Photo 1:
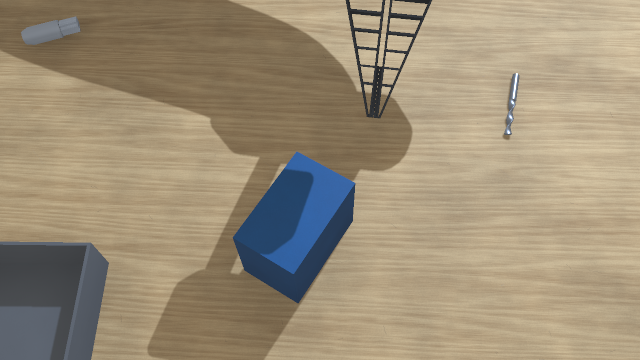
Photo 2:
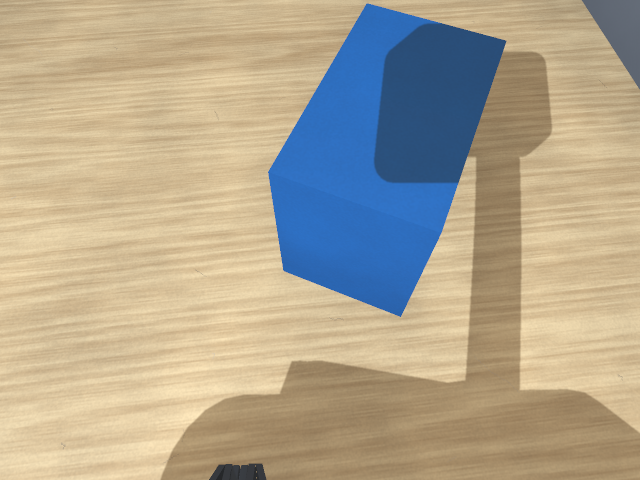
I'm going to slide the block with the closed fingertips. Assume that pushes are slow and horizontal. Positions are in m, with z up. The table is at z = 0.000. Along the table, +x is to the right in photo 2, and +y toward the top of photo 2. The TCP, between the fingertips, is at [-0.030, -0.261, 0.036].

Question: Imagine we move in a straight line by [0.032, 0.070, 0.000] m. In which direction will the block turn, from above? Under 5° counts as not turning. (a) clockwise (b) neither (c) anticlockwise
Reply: b

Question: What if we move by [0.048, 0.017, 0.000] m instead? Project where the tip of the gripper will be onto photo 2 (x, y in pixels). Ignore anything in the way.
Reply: [443, 400]

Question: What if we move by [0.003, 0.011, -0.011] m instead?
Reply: [261, 430]

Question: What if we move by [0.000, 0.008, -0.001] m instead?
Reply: [245, 439]
